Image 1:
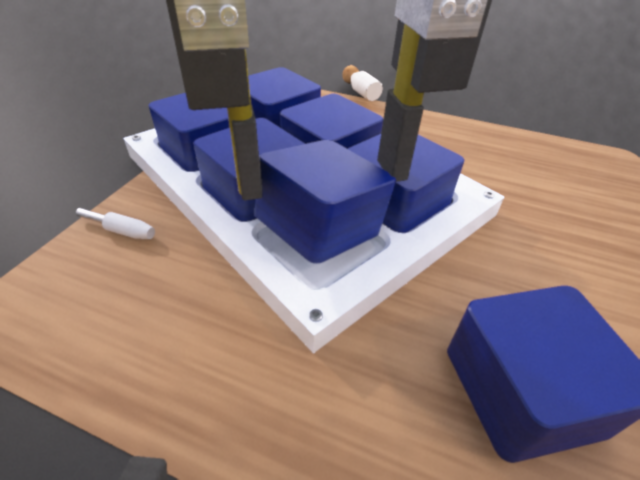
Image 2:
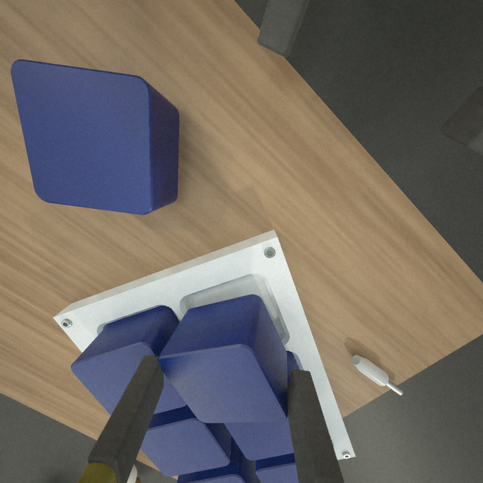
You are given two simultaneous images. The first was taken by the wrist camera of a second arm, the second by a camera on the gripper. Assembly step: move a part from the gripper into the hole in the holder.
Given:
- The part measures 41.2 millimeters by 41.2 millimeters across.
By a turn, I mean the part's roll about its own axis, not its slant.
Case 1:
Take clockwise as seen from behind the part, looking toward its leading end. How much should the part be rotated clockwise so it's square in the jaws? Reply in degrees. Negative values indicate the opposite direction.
+29
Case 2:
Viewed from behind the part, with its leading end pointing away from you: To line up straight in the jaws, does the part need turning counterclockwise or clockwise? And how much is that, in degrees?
clockwise, 29 degrees
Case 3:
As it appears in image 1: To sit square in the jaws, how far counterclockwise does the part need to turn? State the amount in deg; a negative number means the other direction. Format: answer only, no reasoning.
-29
